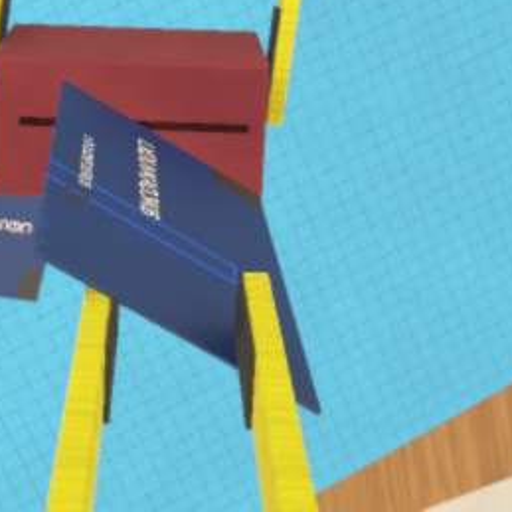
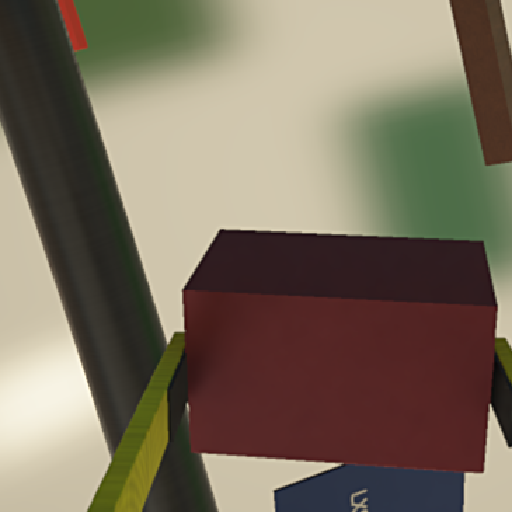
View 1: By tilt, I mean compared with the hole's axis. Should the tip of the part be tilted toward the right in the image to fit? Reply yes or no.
yes
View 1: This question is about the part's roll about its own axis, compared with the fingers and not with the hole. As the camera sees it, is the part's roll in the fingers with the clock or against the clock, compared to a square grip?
with the clock
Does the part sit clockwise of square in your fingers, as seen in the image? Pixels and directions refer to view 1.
Yes
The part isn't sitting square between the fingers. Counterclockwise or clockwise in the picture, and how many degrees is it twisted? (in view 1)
Clockwise, 31°
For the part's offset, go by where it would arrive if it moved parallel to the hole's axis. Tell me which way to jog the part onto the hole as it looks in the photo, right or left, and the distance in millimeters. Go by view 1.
Left, 6.9 millimeters
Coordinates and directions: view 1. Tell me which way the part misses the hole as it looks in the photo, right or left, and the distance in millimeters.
Right, 6.9 millimeters
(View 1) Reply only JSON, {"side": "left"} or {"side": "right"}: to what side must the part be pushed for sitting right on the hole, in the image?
{"side": "left"}
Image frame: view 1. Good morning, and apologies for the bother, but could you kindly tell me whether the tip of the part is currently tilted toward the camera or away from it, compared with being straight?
Toward
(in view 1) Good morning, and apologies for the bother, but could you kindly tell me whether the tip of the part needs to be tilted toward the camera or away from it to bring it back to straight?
Away
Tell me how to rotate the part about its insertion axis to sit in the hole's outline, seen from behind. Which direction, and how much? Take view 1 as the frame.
Counterclockwise, 31 degrees
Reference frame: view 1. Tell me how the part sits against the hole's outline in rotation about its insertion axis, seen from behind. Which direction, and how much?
Clockwise, 31 degrees
